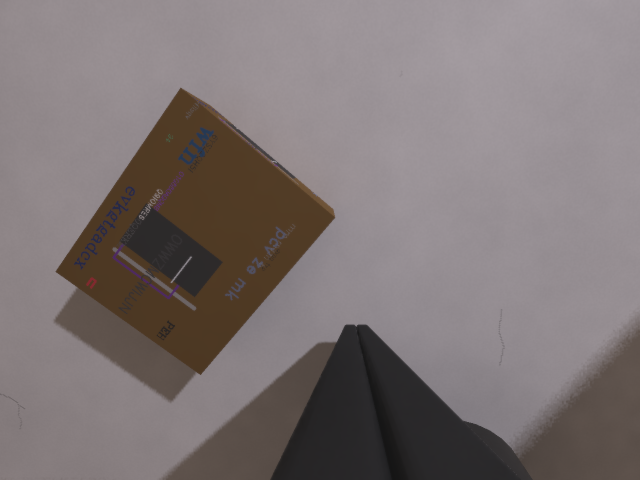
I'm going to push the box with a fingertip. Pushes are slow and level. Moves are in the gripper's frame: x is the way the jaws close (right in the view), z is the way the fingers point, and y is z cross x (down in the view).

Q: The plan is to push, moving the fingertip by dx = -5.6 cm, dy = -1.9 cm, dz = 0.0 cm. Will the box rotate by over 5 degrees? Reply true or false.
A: true

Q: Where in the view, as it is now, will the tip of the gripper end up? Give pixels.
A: (194, 290)

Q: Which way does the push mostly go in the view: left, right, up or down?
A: left

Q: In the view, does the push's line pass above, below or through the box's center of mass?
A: Below it
